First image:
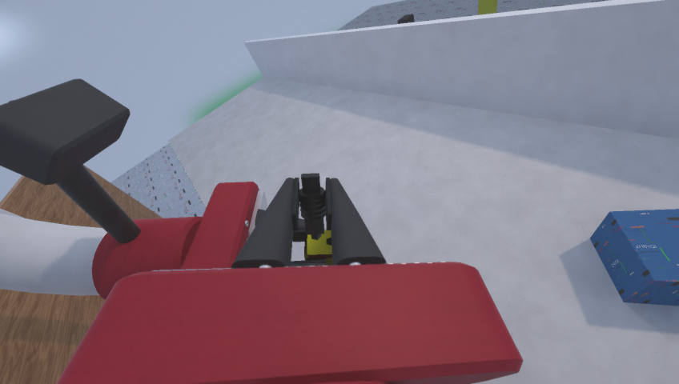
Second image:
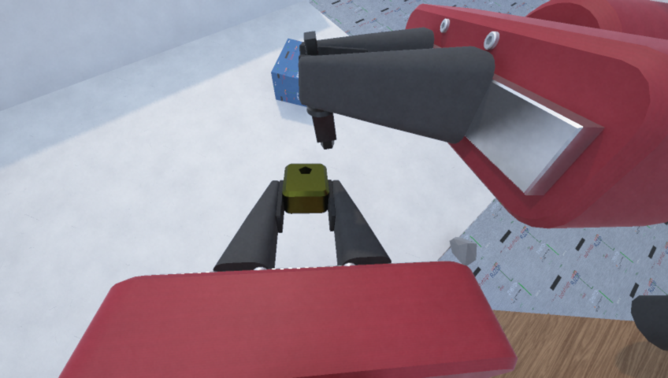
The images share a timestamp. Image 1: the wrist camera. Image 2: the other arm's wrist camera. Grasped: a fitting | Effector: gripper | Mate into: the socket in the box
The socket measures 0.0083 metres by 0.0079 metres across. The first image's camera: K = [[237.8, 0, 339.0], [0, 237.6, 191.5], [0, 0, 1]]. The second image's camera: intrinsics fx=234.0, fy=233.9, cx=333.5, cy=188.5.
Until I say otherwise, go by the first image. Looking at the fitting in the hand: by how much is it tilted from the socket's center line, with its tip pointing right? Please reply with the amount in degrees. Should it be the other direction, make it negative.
4
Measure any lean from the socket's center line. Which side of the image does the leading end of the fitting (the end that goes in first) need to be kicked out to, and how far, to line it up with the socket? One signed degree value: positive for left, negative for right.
4°
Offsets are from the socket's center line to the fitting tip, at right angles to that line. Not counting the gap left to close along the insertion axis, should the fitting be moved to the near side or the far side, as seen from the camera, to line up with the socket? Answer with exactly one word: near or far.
far
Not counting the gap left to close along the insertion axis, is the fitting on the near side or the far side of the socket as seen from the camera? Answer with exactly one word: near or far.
near
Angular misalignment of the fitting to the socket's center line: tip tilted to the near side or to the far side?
near side
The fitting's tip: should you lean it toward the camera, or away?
away
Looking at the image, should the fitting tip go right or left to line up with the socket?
right
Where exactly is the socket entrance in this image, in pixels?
(330, 241)
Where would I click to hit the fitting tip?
(316, 236)
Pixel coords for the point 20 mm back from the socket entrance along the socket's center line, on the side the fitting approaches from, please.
(331, 226)
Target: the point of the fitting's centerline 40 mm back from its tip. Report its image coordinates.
(311, 187)
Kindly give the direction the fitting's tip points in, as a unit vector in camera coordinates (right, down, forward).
[0.01, 0.82, 0.57]
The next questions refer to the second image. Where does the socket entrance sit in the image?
(305, 170)
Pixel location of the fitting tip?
(327, 145)
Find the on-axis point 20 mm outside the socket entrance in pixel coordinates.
(304, 141)
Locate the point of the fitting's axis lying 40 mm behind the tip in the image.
(313, 60)
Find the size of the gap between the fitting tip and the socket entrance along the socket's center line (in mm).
24.4 mm
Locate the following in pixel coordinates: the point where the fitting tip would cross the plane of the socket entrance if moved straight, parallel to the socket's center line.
(325, 182)
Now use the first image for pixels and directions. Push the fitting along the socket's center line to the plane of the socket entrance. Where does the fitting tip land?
(316, 255)
